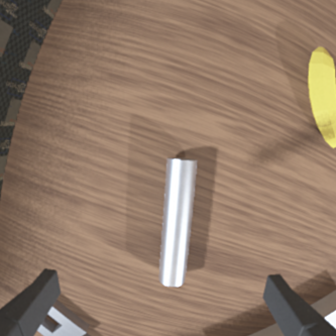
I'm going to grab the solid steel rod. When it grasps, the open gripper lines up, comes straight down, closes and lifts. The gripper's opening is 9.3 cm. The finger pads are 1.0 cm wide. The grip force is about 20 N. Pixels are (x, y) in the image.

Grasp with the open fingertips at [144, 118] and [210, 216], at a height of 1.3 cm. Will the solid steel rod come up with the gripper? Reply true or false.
false
